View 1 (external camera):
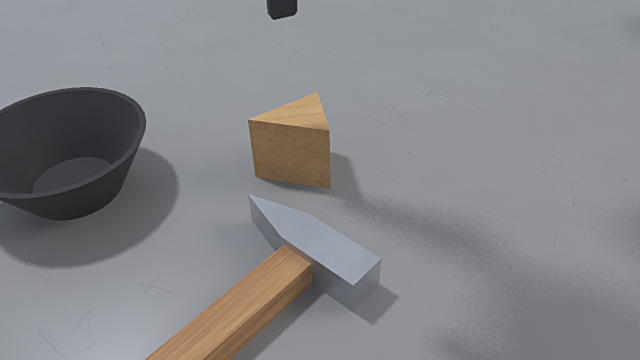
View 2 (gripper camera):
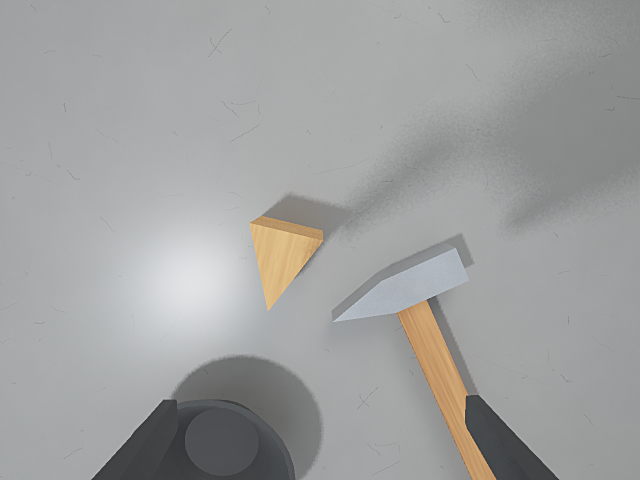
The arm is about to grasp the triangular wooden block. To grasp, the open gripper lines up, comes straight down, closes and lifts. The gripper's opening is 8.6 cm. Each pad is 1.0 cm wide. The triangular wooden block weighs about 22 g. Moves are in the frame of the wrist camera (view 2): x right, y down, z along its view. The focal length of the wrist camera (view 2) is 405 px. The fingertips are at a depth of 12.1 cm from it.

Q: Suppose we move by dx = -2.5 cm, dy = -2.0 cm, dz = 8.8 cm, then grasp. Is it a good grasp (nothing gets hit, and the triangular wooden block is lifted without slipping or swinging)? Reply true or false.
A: false

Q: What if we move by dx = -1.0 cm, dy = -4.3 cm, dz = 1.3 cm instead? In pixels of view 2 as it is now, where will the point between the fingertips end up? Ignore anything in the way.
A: [291, 264]

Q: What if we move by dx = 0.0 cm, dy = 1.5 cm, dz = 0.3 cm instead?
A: [321, 455]

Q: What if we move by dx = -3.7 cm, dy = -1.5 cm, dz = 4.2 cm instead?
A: [228, 328]
